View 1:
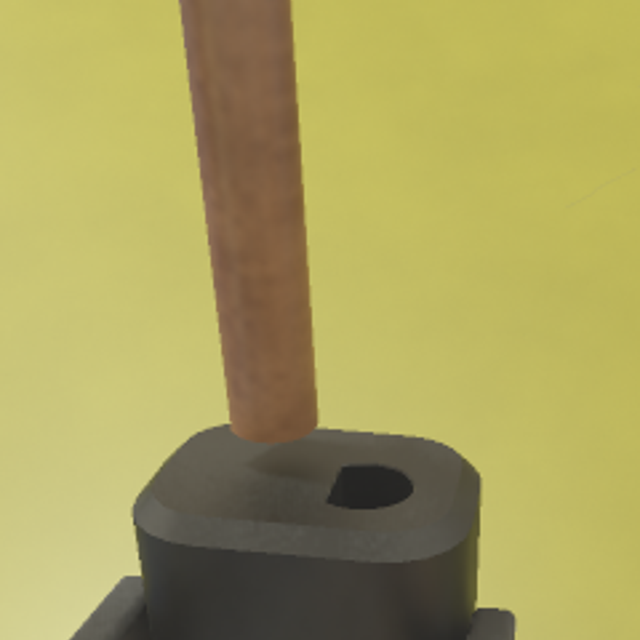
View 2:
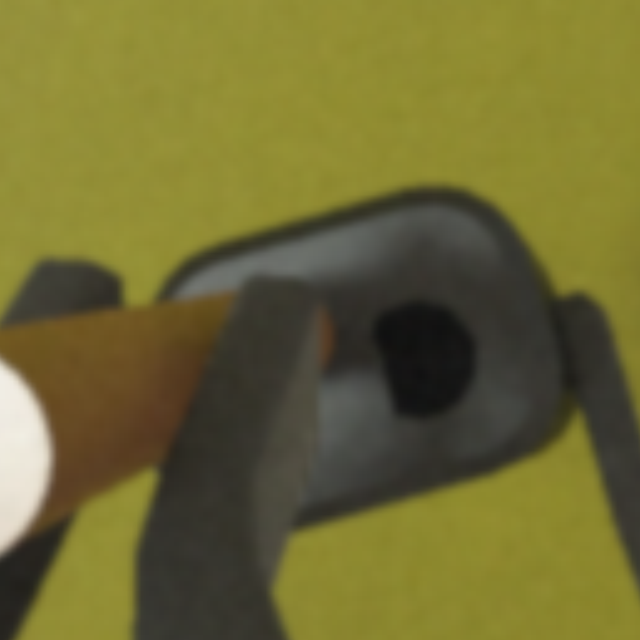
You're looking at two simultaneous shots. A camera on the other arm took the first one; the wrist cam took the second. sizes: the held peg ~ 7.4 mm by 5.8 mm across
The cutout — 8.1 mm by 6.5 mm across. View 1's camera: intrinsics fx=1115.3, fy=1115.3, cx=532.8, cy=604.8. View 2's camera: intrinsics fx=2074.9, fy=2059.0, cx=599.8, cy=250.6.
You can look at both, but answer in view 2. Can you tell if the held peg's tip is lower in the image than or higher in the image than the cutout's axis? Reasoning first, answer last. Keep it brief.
Tip at (277, 337), cutout at (417, 359)
Gap along the axis ≈ 3.2 mm
Pushed straight in, it lands at (285, 339)
Its miss has a component of 20.0 px toward the top of the picture
Scale that way ≈ 14.47 px/mm
Offset = 20.0 / 14.47 = 1.4 mm
So: higher
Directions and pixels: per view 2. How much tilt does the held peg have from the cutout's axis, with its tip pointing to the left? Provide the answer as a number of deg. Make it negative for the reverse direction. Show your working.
Tip at (277, 337)
50 mm back along its center line: (103, 397)
If it were straight, that would be at (69, 299)
The difference has a component of 34.7 px to the right
At about 23.06 px/mm, that's 34.7 / 23.06 = 1.5 mm
Its tail end leans asin(1.5 / 50) = 2° that way, so its tip points to the left
So: +2
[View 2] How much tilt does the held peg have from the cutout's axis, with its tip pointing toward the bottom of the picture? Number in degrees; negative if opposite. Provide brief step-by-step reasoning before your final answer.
Tip at (277, 337)
50 mm back along its center line: (103, 397)
If it were straight, that would be at (69, 299)
The difference has a component of 98.2 px toward the bottom of the picture
At about 23.05 px/mm, that's 98.2 / 23.05 = 4.3 mm
Its tail end leans asin(4.3 / 50) = 5° that way, so its tip points toward the top of the picture
So: -5
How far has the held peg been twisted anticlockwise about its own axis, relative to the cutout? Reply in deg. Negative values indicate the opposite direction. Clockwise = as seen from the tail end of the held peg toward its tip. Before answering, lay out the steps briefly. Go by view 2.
Across its tip, its midline runs from (273, 391) to (281, 283)
Matched to the cutout, that would run from (293, 389) to (261, 285)
So it's rolled about 21° clockwise
So: -21
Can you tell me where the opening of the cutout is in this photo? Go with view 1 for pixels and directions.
(363, 485)
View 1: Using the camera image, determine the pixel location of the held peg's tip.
(274, 420)
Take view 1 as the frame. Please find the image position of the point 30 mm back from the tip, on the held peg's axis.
(237, 27)
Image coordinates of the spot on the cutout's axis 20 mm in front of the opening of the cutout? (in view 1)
(358, 239)
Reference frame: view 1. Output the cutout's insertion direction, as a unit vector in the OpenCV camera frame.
[-0.06, 0.83, 0.55]
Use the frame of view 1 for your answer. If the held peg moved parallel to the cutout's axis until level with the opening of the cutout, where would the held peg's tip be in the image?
(276, 455)
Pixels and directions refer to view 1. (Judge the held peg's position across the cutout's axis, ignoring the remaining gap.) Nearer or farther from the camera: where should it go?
nearer
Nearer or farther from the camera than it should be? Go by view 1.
farther
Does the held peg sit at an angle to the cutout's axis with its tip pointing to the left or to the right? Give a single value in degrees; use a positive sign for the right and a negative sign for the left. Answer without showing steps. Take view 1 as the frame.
+1
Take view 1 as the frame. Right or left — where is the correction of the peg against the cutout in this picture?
Right
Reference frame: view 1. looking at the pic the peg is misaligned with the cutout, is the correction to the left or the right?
to the right
